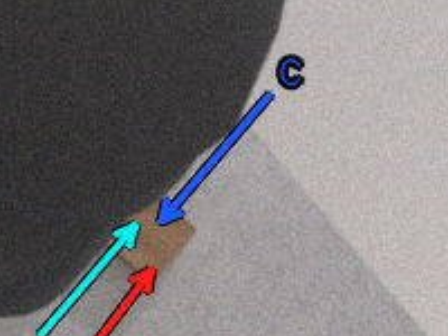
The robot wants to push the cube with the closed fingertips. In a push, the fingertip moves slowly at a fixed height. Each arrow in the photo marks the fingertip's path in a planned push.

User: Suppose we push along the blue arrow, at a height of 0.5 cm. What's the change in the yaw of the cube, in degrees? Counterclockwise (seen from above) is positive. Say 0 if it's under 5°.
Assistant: 0
